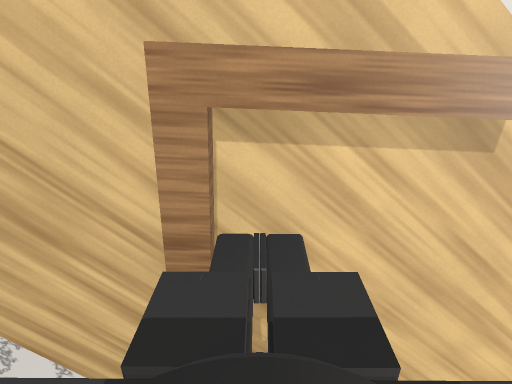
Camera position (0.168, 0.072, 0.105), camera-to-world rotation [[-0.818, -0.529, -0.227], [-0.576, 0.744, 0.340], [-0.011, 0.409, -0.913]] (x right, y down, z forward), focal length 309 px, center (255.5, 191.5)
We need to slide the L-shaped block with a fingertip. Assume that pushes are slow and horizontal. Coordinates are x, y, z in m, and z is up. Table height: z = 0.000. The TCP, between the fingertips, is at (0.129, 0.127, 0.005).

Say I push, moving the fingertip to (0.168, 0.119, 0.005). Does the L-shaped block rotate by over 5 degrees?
Yes
